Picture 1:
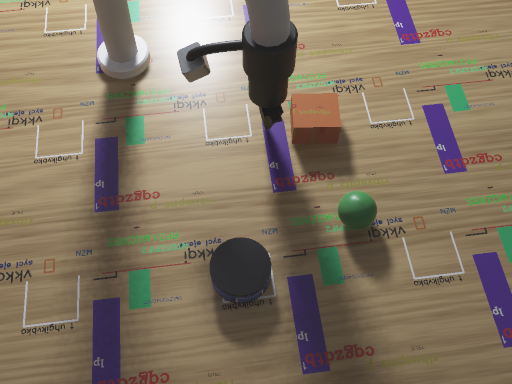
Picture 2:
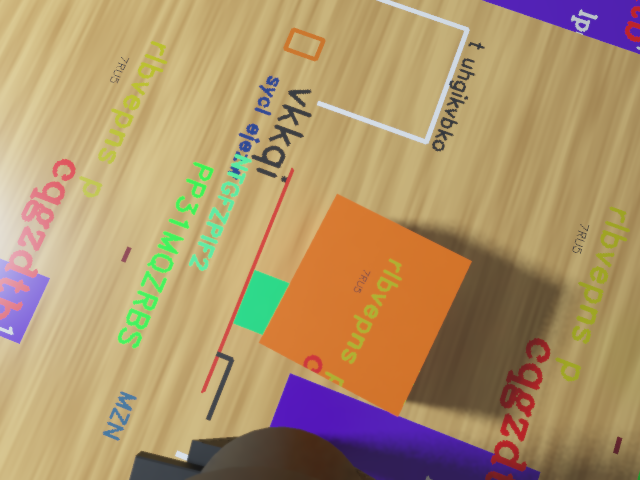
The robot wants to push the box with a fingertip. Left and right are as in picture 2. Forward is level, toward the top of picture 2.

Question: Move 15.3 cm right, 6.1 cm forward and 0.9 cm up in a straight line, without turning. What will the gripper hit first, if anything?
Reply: The box
